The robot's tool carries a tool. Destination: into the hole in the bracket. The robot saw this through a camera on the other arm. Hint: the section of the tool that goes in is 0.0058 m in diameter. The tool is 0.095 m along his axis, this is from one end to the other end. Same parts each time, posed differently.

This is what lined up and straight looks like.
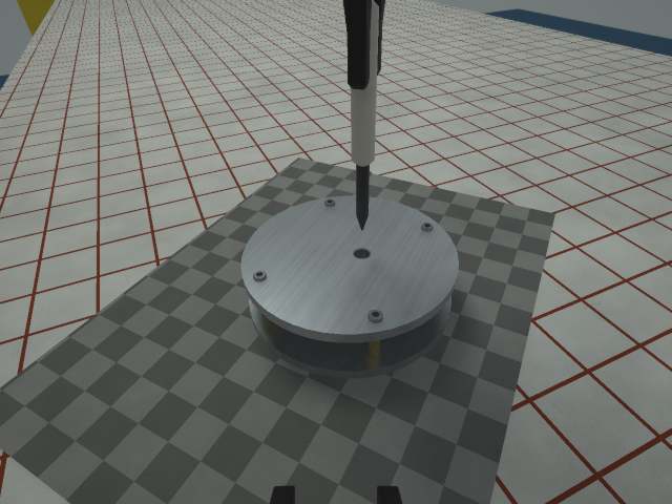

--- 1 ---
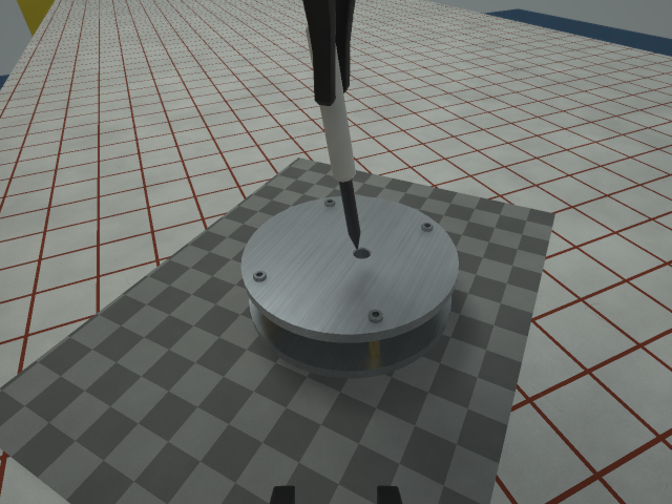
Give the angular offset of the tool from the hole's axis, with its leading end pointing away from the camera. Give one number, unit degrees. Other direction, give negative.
-7
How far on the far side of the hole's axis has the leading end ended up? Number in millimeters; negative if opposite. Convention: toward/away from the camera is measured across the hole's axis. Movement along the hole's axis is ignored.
-9.1
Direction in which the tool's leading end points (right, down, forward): [0.17, 0.84, 0.51]
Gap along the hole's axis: 9.8 mm

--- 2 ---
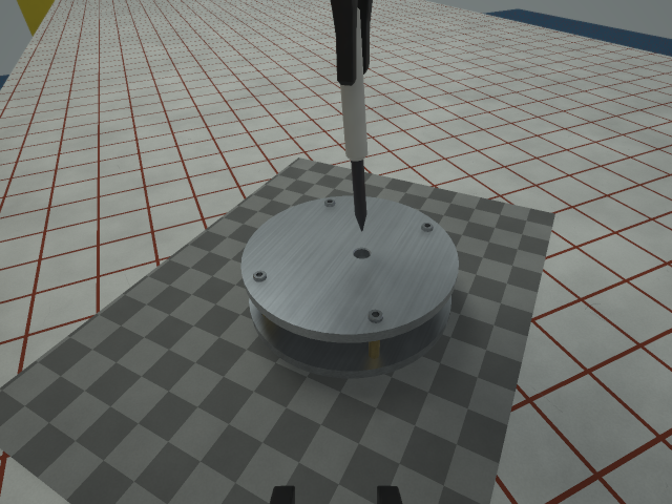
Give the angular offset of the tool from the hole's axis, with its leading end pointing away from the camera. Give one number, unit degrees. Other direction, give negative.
-12
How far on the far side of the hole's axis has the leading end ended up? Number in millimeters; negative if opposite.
2.2
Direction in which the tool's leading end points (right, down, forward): [0.09, 0.89, 0.44]
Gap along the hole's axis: 12.0 mm

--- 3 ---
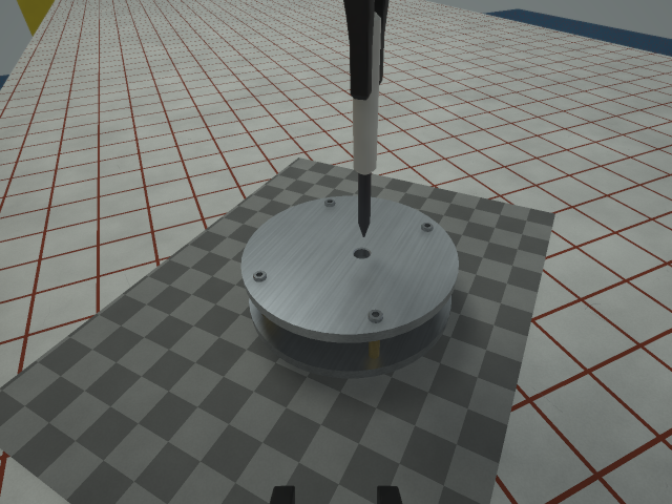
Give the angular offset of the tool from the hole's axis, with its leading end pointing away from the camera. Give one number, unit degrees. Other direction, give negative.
0
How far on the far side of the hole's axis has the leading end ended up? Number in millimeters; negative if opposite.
-1.0
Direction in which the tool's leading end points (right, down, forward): [0.03, 0.78, 0.62]
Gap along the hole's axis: 10.8 mm

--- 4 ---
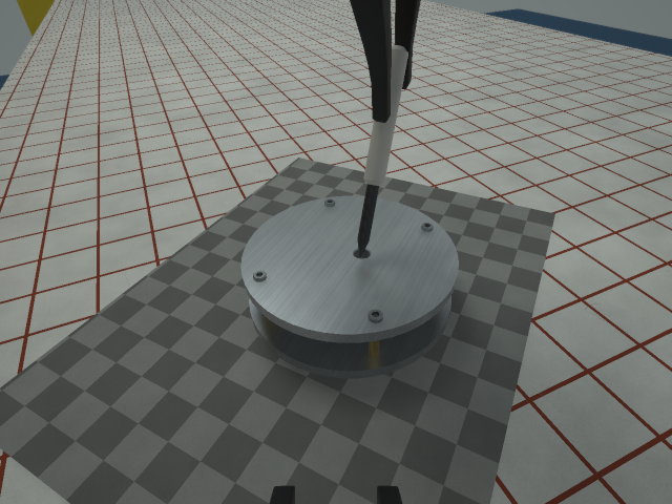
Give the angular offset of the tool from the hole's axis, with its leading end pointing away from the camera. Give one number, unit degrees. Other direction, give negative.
-27
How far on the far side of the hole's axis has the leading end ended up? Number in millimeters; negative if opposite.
-6.8
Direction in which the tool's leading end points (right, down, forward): [-0.16, 0.96, 0.21]
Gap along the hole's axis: 2.9 mm

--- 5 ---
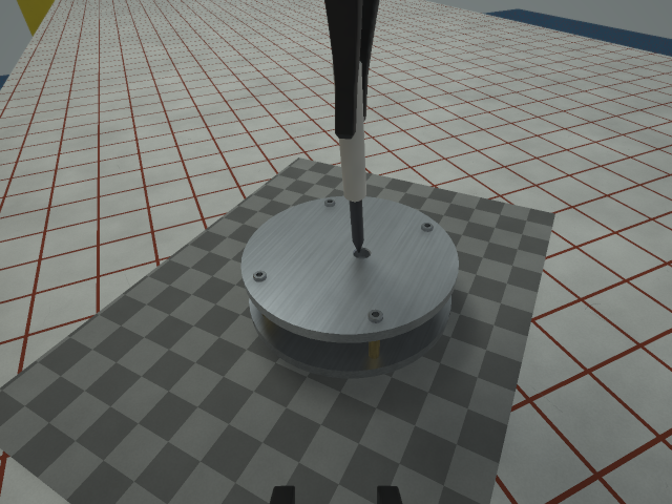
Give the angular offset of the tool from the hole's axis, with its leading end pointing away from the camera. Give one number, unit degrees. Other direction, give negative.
8
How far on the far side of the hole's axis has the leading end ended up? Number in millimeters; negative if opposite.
0.3
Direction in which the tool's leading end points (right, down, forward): [0.08, 0.69, 0.72]
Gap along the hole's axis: 0.2 mm

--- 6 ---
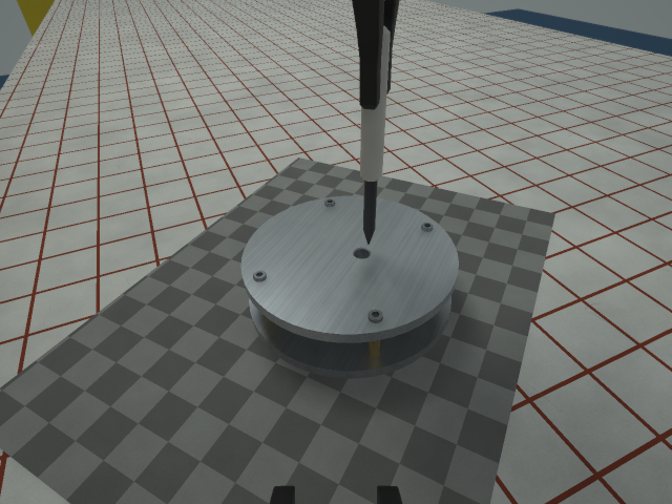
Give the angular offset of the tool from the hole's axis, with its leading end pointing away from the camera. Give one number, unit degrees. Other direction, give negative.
-3
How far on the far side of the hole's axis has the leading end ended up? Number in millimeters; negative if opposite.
0.4
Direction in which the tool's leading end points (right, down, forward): [0.01, 0.81, 0.59]
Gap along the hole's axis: 5.5 mm

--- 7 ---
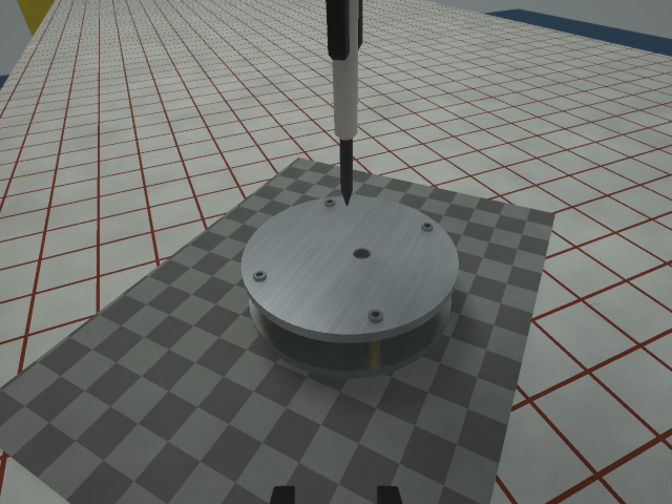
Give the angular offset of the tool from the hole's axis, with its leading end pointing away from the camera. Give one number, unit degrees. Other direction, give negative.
1
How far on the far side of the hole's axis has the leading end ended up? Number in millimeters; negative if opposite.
9.2
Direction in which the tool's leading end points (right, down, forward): [0.03, 0.77, 0.64]
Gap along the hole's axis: 22.3 mm
